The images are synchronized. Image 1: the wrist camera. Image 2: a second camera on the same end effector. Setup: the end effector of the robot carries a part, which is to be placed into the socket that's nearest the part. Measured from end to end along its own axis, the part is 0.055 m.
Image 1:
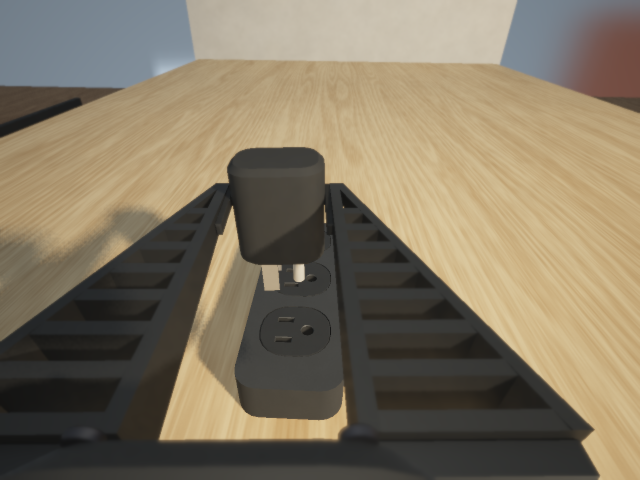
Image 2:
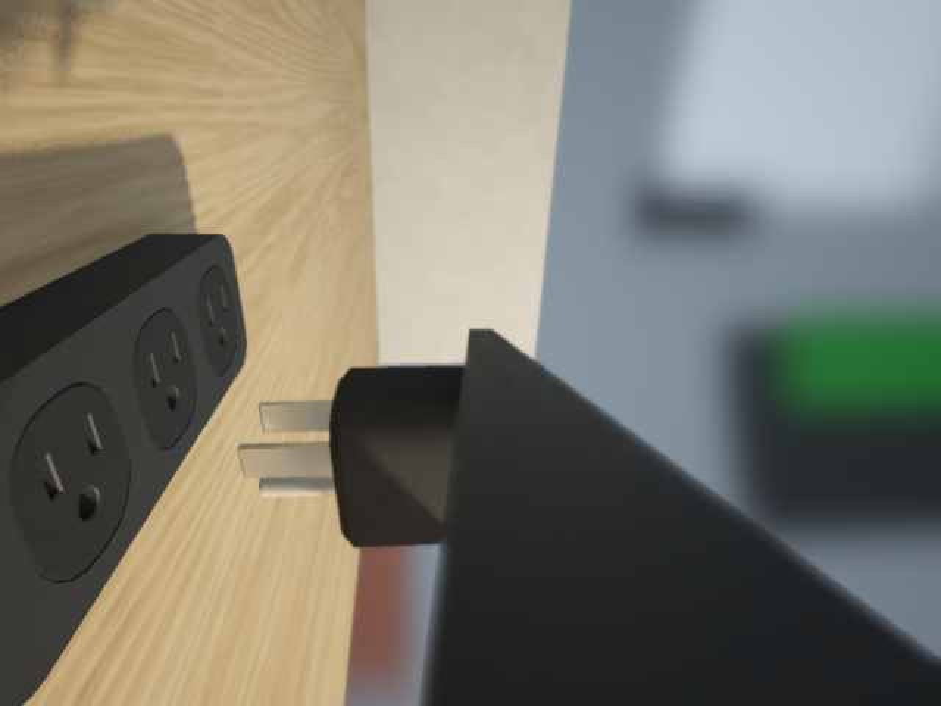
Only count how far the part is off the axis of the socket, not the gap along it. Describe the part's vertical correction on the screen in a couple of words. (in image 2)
Move it down
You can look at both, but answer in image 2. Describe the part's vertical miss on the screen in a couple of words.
Too far up
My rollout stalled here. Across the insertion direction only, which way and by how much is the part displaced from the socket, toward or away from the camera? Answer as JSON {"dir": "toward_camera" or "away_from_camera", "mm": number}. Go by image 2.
{"dir": "toward_camera", "mm": 2.8}
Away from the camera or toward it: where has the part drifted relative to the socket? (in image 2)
Toward it
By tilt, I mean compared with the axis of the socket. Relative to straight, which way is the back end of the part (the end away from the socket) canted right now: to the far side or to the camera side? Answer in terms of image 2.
Camera side
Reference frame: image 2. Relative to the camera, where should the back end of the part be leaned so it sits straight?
Away from the camera
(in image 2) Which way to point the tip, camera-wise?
Toward the camera.
